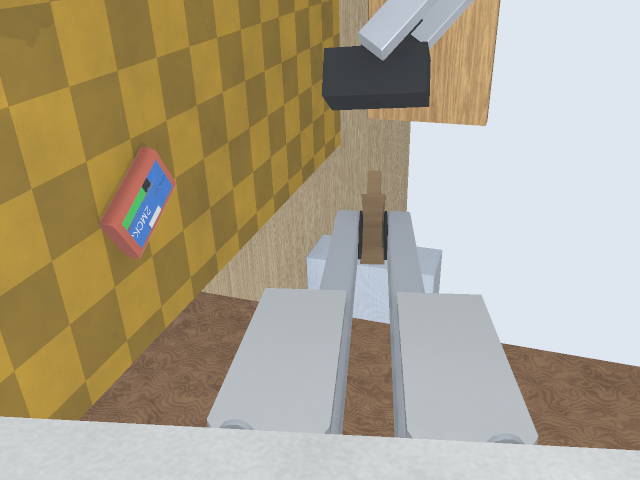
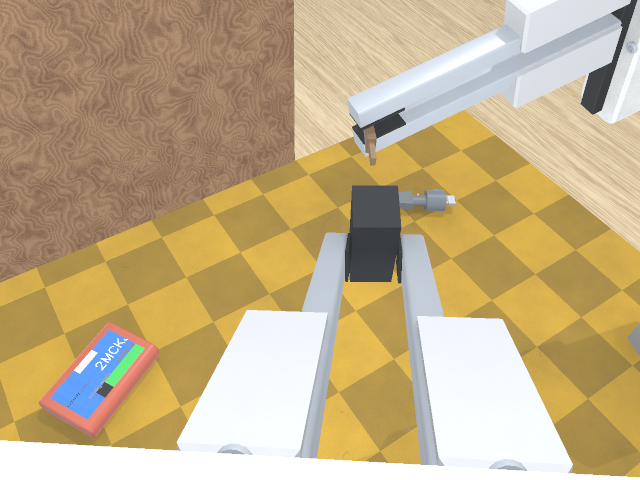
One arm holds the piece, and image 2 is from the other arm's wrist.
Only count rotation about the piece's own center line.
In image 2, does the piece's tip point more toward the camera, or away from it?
toward
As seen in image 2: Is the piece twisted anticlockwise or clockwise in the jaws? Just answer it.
clockwise
